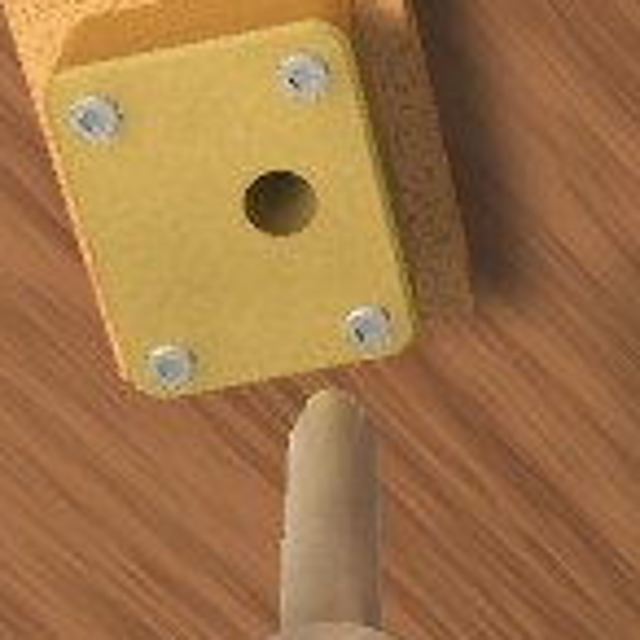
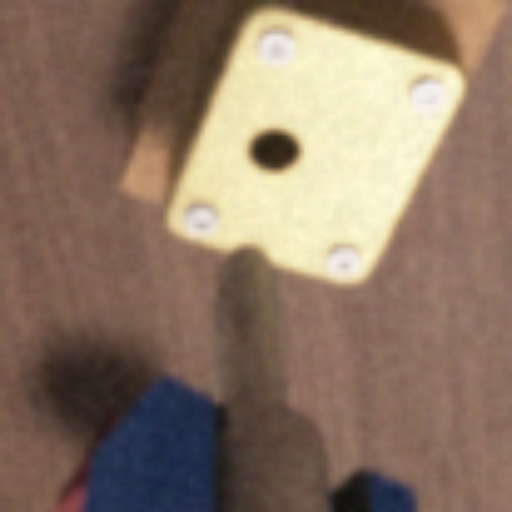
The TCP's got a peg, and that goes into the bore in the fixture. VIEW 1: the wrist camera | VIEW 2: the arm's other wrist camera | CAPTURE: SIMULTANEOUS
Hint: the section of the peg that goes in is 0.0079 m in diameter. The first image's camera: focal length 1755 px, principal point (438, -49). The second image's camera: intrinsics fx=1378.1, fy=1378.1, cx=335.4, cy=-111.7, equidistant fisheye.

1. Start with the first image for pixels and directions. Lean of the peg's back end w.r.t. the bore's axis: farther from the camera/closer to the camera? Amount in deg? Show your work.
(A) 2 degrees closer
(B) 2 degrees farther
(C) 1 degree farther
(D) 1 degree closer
Tip at (333, 410)
20 mm back along its center line: (331, 564)
If it were straight, that would be at (326, 556)
The difference has a component of 8.1 px farther from the camera
At about 9.98 px/mm, that's 8.1 / 9.98 = 0.8 mm
Its back end leans asin(0.8 / 20) = 2° that way, so its tip points closer to the camera
Answer: B

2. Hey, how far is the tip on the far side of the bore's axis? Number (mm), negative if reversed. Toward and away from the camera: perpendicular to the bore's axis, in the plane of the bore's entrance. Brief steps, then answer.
The first image: tip at (333, 410), bore at (280, 203)
The second image: tip at (248, 259), bore at (274, 150)
Let g be the gap along the axis, d the offset away from the first image's camera, and s the offset to the right in the first image
s ≈ 6.8 mm
In the first image it looks 18.3 mm out along the axis: 0.48 g + 0.88 d - 0.03 s = 18.3
In the second image it looks 13.2 mm out along the axis: 0.56 g - 0.65 d - 0.52 s = 13.2
Solving: g = 33.2 mm, d = 2.9 mm
Answer: 2.9

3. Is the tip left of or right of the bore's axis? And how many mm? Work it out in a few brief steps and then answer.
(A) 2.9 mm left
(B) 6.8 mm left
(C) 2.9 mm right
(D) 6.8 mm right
Tip at (333, 410), bore at (280, 203)
Gap along the axis ≈ 33.3 mm
Pushed straight in, it lands at (340, 230)
Its miss has a component of 62.0 px right
Scale that way ≈ 9.13 px/mm
Offset = 62.0 / 9.13 = 6.8 mm
Answer: D
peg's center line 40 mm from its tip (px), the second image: (252, 492)
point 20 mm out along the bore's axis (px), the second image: (276, 234)
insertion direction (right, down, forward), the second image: [-0.05, -0.39, 0.92]
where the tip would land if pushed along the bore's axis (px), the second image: (249, 113)

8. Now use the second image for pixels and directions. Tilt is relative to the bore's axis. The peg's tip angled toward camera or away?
away

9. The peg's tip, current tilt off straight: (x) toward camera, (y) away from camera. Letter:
y
